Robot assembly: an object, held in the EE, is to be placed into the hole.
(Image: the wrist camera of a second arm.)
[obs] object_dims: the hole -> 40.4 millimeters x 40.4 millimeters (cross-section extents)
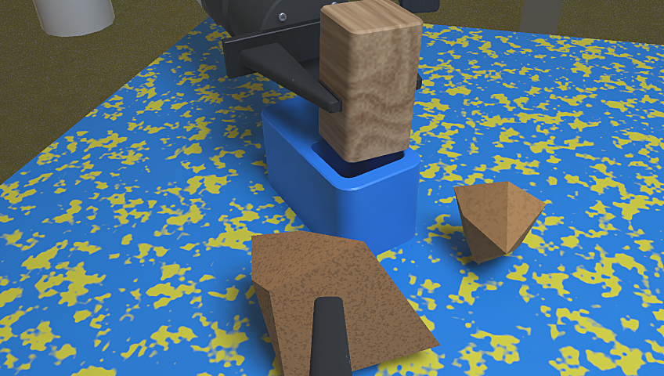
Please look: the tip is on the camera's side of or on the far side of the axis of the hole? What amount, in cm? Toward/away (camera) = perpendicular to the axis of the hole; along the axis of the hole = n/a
far side, 0.5 cm
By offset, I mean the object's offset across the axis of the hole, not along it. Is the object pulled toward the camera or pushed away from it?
pushed
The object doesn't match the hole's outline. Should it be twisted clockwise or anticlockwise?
anticlockwise
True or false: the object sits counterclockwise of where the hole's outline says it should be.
False.
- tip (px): [362, 140]
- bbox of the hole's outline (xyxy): [307, 123, 408, 179]
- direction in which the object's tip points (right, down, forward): [-0.03, 0.82, 0.58]
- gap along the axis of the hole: 0.4 cm
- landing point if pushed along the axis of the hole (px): [362, 145]
